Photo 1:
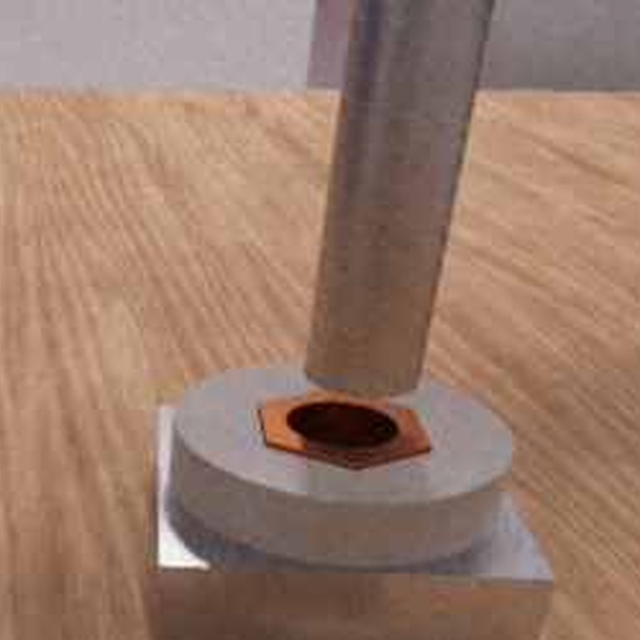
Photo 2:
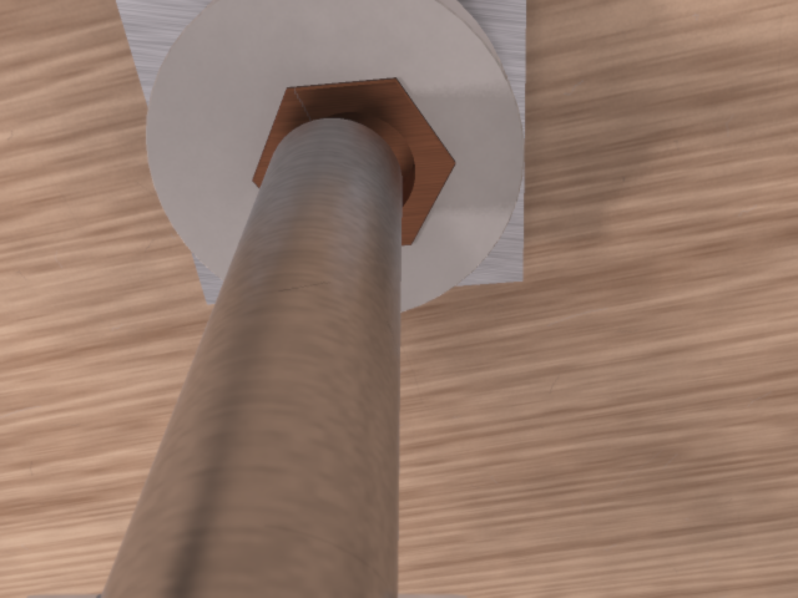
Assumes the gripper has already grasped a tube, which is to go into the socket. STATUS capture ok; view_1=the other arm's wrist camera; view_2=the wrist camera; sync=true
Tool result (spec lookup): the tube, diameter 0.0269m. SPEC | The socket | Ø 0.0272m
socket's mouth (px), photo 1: (341, 423)
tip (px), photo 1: (360, 376)
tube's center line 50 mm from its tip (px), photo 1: (398, 149)
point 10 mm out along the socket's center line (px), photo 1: (348, 384)
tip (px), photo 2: (335, 182)
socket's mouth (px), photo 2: (353, 173)
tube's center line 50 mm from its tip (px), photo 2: (307, 332)
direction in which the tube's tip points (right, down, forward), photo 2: [0.01, -0.57, 0.82]
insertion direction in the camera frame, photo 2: [0.00, -0.57, 0.82]
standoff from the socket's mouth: 1.11 cm
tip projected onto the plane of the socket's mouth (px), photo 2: (339, 160)
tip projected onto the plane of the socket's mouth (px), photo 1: (353, 419)

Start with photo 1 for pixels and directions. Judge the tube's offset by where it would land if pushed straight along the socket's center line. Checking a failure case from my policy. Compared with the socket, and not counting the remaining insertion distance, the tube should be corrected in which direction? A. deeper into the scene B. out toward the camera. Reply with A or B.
B

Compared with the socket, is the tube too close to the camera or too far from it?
Too far

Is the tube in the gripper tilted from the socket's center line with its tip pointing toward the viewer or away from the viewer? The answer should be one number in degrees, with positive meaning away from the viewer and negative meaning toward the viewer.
-0.3

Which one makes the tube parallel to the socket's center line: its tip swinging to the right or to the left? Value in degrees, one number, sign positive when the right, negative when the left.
-0.1

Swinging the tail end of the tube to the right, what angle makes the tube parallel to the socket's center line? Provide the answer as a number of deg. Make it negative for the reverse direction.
0.1
